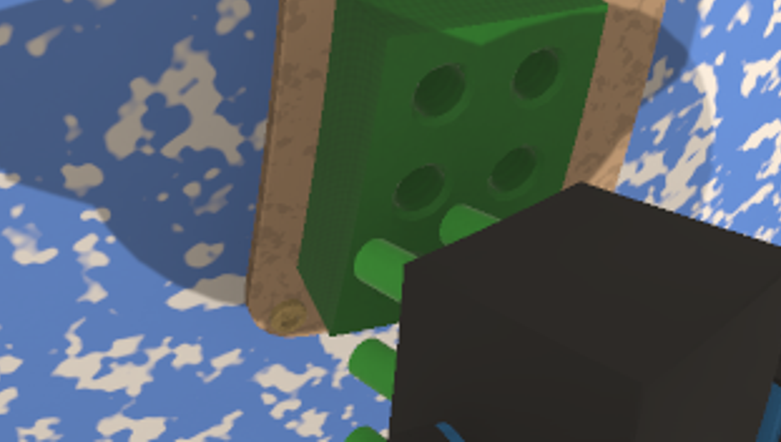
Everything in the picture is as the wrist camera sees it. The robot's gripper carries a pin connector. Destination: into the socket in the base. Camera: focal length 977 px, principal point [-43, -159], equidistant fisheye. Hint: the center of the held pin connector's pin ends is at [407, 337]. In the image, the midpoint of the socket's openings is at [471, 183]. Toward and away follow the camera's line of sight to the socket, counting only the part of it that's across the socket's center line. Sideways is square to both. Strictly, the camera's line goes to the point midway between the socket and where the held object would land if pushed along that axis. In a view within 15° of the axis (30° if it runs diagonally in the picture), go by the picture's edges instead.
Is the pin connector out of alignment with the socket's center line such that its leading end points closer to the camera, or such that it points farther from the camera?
Farther
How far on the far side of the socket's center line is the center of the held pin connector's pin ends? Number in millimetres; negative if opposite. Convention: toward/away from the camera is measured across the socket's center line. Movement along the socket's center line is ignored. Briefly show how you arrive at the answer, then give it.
Leading end at [407, 337], socket at [471, 183]
Gap along the axis ≈ 5.6 mm
Pushed straight in, it lands at [388, 305]
Its miss has a component of 50.5 px farther from the camera
Scale that way ≈ 5.6 px/mm
Offset = 50.5 / 5.6 = 9.0 mm
Answer: +9.0
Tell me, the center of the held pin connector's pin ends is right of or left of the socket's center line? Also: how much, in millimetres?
Left, 14.9 mm
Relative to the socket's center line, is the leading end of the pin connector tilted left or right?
Left
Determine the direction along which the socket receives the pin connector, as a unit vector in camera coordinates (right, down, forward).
[-0.03, -0.28, 0.96]
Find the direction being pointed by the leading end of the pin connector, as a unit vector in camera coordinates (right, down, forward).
[-0.29, -0.01, 0.96]
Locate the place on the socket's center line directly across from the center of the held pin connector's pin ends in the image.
[495, 213]
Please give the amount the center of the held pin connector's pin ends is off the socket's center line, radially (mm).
17.4 mm
